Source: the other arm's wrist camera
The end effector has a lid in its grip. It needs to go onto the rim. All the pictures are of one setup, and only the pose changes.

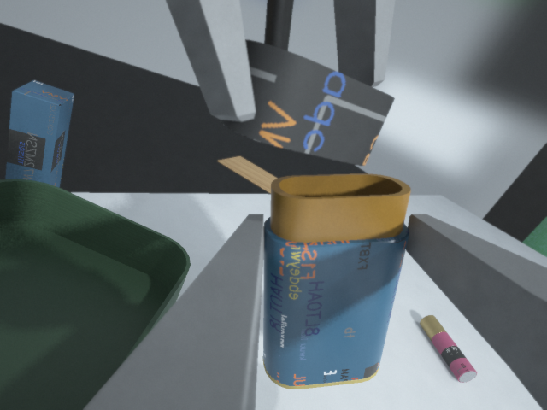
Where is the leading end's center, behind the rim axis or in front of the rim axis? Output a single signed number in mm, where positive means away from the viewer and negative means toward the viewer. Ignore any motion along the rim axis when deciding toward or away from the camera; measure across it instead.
-4.6
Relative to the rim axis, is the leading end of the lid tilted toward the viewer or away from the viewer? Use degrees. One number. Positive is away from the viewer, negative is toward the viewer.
-5
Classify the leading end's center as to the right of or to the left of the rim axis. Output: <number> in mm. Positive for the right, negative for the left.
-17.5
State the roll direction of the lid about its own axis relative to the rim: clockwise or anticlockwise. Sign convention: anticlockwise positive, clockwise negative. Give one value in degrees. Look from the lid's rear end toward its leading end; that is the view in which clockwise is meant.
21
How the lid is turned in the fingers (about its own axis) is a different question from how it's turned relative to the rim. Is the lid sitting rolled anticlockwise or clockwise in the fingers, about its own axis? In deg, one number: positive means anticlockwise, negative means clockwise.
-11
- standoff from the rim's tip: 16.8 mm

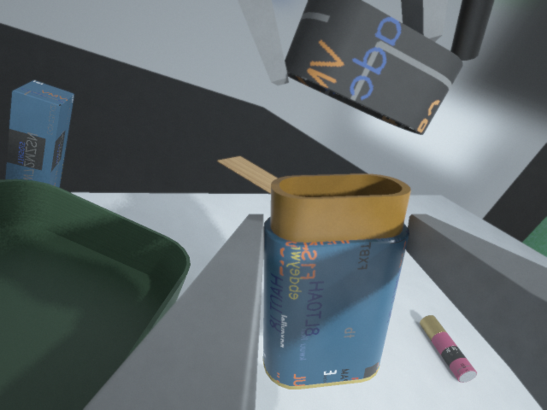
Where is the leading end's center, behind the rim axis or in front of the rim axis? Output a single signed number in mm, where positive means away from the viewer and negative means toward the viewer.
7.4
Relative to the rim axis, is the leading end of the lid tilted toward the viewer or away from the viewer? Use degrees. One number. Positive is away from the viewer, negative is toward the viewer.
-9
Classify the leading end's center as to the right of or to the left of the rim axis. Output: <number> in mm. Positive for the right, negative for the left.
1.2
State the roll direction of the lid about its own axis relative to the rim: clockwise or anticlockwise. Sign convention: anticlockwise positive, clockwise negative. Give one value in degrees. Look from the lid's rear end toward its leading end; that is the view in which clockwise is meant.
0
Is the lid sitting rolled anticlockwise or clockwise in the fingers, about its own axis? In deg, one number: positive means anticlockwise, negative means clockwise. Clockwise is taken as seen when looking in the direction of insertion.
9
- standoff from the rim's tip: 30.3 mm

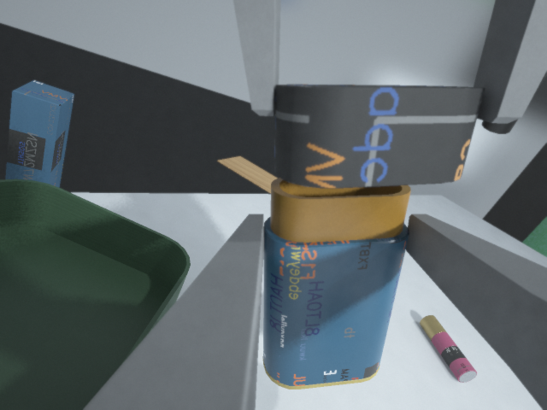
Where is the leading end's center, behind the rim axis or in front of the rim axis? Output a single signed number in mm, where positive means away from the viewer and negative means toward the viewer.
-18.5
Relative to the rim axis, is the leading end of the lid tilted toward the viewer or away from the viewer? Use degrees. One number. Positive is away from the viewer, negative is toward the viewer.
-1
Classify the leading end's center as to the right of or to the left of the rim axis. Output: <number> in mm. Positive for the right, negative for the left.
8.3
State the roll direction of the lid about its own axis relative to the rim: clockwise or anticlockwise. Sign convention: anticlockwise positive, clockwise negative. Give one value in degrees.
2
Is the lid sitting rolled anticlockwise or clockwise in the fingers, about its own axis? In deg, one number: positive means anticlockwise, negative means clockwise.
16
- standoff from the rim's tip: 12.2 mm
